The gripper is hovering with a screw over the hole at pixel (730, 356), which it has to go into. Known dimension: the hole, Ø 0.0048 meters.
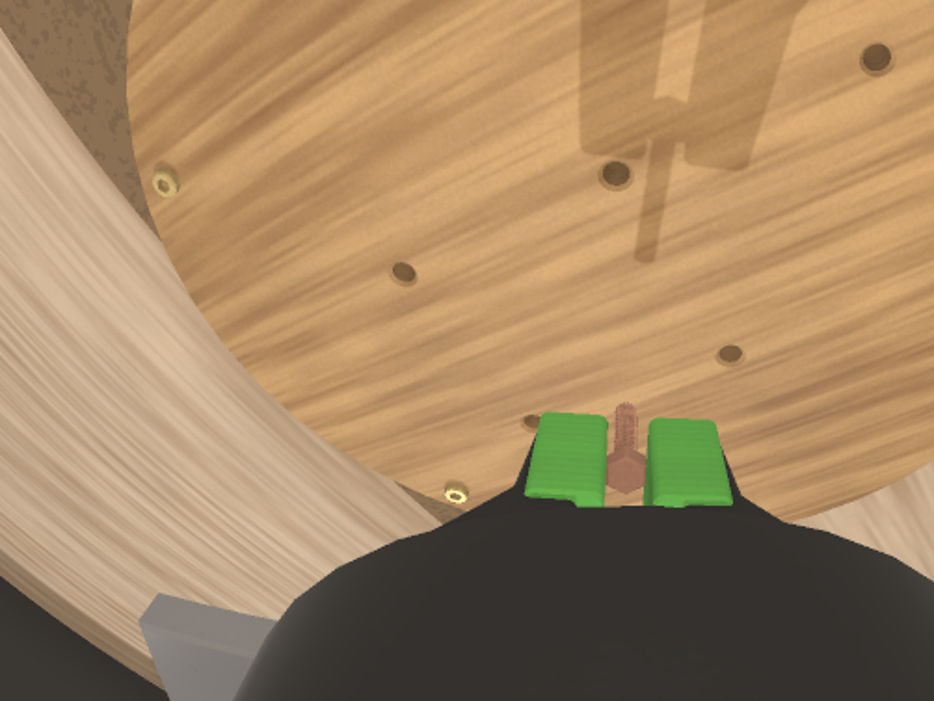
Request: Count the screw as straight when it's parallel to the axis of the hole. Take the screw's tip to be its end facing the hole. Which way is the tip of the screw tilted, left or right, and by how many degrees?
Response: Left, 4 degrees

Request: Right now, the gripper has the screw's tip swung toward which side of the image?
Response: Left

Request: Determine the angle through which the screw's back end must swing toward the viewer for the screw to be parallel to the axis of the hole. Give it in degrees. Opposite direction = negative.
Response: -19

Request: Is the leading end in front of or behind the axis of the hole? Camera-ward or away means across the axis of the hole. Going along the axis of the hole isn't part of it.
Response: in front
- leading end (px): (625, 411)
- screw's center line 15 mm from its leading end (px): (625, 454)
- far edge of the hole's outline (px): (730, 364)
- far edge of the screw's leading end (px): (626, 421)
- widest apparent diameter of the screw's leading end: 22 px
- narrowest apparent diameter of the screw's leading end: 19 px
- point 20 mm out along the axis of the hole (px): (735, 430)
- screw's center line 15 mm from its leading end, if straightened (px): (621, 476)
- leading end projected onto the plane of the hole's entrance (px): (631, 341)
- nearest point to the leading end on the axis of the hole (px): (735, 426)
